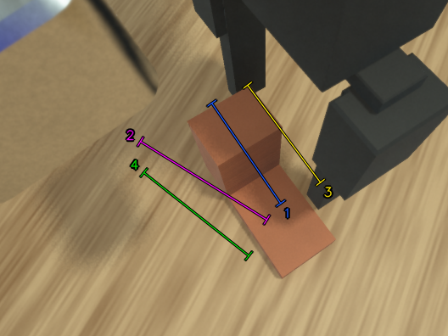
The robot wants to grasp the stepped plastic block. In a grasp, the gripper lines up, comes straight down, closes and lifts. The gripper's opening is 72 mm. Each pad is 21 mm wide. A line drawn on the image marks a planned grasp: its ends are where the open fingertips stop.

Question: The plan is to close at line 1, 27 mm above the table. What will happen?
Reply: It's held firmly, and lifts cleanly.
